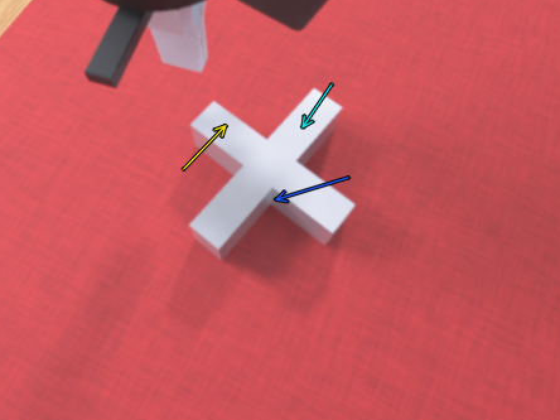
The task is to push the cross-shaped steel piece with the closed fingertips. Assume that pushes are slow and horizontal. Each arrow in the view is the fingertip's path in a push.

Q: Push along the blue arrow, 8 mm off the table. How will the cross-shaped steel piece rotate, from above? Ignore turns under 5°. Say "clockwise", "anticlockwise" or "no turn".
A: clockwise
